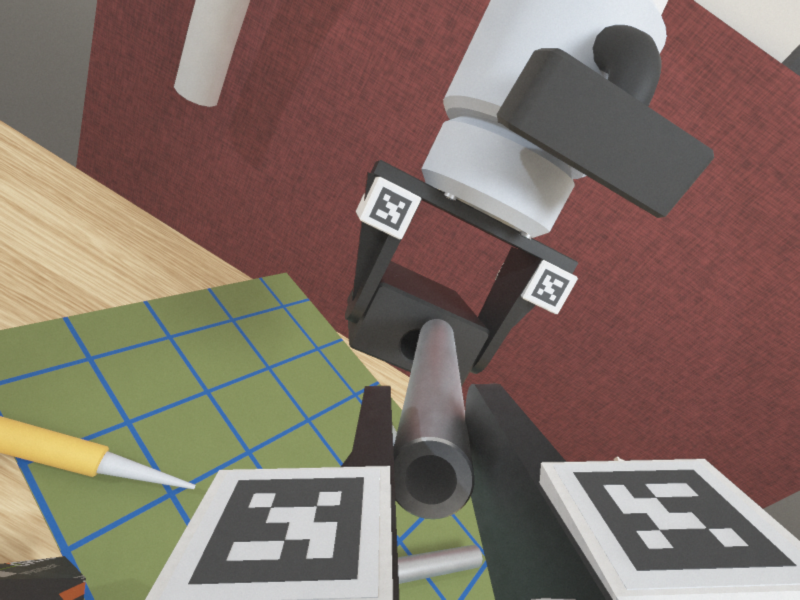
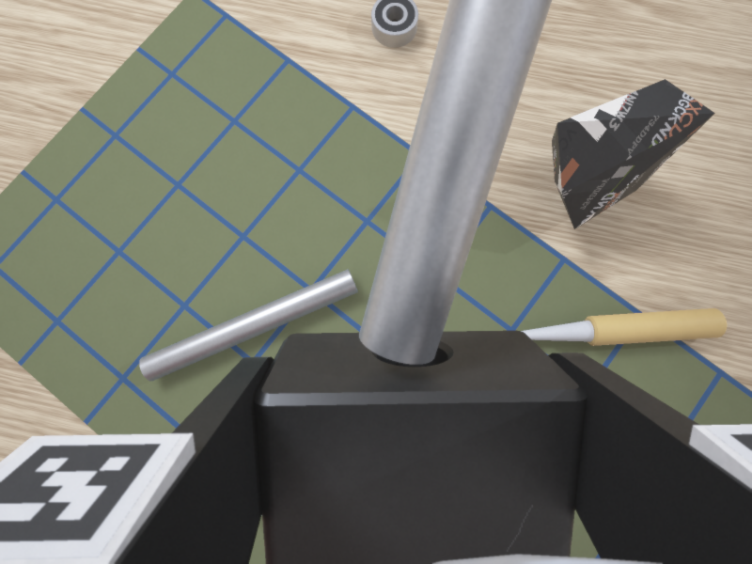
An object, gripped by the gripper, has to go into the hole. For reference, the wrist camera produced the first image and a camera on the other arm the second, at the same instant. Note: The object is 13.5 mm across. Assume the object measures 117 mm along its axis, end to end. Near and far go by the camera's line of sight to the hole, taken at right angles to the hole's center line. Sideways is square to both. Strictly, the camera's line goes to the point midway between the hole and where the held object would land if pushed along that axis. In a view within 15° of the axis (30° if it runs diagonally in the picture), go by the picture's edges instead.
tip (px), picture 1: (436, 335)
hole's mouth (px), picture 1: (417, 346)
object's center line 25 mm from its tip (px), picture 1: (436, 349)
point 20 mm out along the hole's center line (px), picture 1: (425, 367)
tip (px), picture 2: (397, 344)
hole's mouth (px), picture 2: (412, 350)
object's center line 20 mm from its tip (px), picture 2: (430, 232)
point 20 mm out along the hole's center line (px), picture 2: (413, 248)
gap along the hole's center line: 4.7 mm
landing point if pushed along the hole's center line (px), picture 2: (396, 369)
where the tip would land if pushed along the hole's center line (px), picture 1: (434, 331)
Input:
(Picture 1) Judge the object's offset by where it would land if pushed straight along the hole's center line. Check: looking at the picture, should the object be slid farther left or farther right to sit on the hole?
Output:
Farther left
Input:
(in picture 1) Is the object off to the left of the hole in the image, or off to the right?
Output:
It's off to the right.
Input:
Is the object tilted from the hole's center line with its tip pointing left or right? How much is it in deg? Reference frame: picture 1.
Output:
6 deg right
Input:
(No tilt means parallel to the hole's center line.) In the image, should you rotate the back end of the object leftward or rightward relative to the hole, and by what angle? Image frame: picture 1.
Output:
Rightward, 6°
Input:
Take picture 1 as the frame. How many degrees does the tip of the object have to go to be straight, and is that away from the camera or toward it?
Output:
14°, toward the camera
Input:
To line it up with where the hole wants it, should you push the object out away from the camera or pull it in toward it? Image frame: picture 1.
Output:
Push out
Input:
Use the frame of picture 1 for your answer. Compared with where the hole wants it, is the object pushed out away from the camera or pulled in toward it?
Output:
Pulled in
